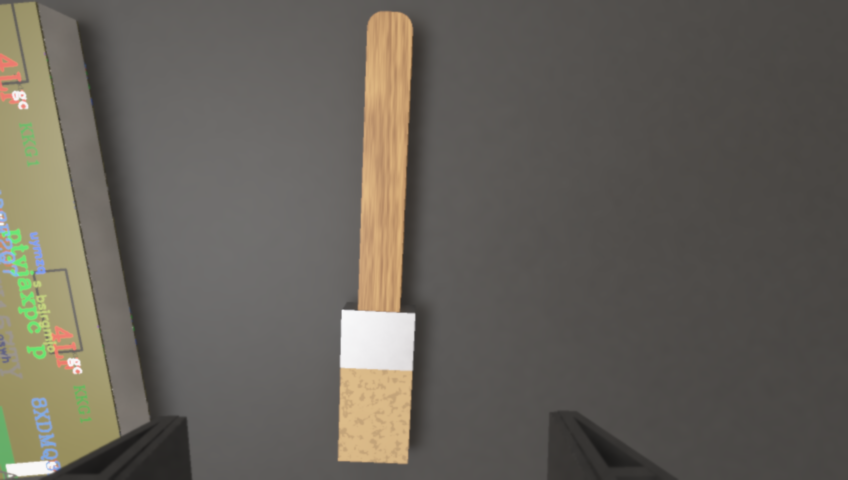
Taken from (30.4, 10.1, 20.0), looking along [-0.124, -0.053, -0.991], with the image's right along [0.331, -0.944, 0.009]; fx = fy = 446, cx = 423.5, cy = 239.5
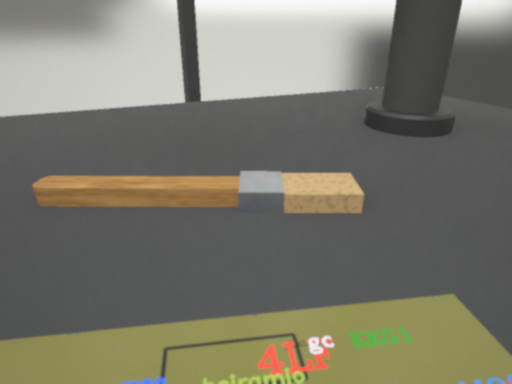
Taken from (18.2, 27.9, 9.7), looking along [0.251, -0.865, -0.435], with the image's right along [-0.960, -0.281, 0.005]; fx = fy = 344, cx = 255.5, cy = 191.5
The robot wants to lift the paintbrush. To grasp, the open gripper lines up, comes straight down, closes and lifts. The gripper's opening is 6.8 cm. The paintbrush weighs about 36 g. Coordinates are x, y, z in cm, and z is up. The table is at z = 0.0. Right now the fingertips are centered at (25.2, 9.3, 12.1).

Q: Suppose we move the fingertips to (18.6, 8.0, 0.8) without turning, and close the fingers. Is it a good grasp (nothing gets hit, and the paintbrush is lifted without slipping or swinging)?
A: Yes.

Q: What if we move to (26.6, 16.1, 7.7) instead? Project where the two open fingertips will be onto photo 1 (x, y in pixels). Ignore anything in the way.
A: (45, 240) and (292, 237)

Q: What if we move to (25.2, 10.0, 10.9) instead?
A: (184, 413) and (500, 409)

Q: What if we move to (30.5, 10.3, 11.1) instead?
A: (234, 172) and (582, 169)
